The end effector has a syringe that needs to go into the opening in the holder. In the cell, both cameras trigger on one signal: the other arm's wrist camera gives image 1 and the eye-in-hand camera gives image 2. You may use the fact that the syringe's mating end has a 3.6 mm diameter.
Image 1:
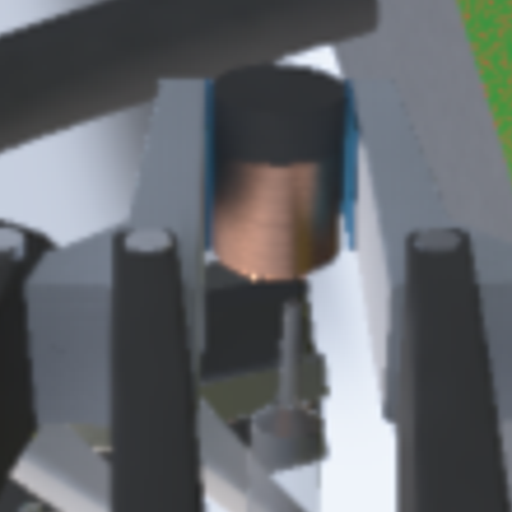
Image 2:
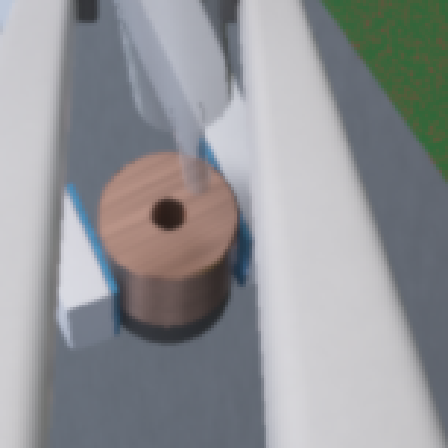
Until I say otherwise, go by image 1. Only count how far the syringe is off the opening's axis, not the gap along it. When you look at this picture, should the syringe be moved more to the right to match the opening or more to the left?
left
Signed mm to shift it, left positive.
2.9 mm
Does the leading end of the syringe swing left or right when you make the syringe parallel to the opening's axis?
Left
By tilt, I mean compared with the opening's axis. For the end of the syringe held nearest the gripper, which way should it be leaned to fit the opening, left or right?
right
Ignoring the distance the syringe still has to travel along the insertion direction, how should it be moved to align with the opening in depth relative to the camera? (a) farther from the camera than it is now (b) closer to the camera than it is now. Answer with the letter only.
b
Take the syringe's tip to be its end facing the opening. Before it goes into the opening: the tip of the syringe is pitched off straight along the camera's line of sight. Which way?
Away from the lens
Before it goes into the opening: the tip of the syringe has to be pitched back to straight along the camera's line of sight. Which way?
Toward the lens
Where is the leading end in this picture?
x=296, y=304
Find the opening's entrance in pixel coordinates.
x=277, y=248
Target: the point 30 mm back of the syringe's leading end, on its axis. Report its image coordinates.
x=283, y=489
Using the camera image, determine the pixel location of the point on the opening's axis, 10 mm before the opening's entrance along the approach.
x=275, y=311
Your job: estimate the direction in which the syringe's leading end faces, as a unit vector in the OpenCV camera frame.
[0.05, -0.97, -0.22]
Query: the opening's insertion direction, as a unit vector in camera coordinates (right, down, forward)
[0.00, -0.93, -0.37]
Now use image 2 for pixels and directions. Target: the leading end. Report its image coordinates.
x=197, y=184
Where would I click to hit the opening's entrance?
x=168, y=214
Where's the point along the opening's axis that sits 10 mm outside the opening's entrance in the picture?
x=169, y=180
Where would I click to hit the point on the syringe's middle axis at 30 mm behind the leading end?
x=173, y=26
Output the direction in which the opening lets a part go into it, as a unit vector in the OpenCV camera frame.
[0.00, 0.60, 0.80]
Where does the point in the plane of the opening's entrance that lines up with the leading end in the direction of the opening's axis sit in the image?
x=195, y=217
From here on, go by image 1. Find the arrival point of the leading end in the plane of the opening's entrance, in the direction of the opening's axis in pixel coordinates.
x=297, y=243
